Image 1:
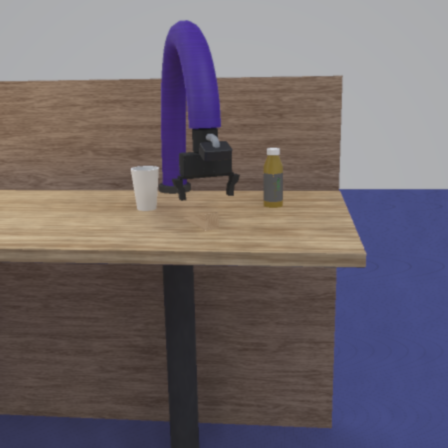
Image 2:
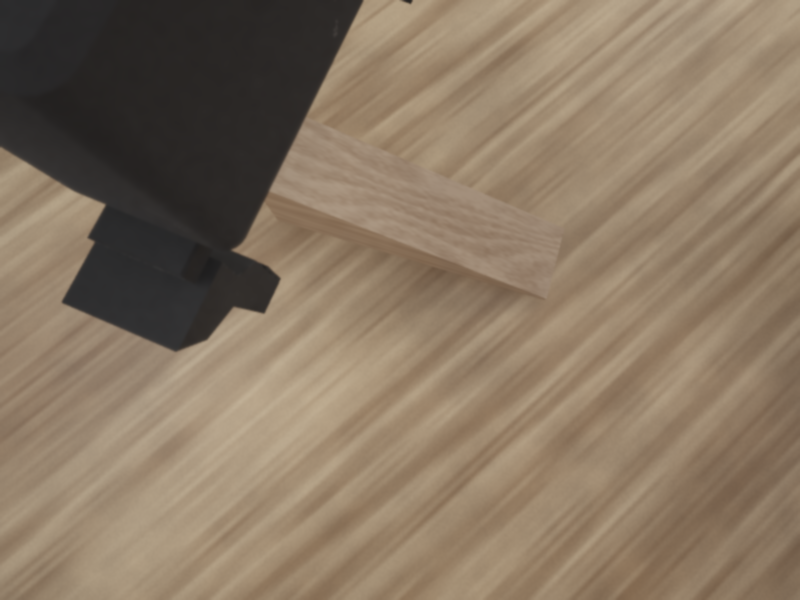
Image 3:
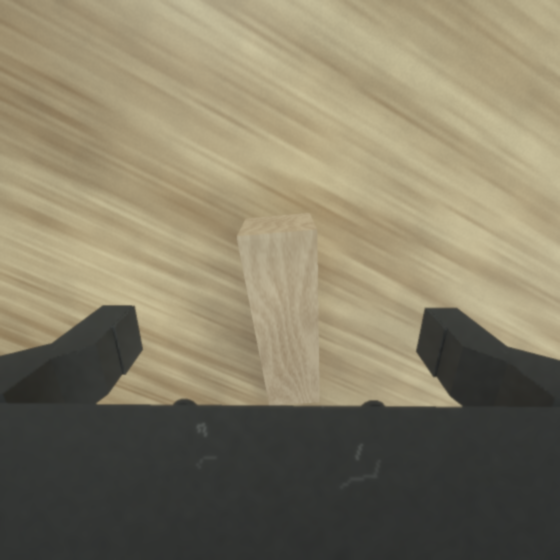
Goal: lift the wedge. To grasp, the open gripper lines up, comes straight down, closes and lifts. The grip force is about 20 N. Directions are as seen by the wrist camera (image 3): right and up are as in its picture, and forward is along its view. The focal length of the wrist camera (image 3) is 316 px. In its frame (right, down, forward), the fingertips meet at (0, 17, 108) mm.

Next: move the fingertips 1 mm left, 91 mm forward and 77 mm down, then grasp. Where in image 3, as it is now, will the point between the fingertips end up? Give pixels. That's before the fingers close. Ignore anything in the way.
(278, 428)

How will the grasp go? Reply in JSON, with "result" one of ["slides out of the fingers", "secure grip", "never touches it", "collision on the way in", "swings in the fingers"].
{"result": "never touches it"}

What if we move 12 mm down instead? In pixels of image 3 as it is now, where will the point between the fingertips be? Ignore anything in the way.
(279, 363)

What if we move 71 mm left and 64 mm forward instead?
(149, 310)

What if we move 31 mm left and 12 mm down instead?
(188, 365)

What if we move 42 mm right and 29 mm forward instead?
(375, 318)

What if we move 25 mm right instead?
(353, 328)

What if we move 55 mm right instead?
(439, 328)

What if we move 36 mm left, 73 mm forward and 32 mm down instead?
(217, 364)

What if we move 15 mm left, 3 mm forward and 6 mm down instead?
(236, 345)
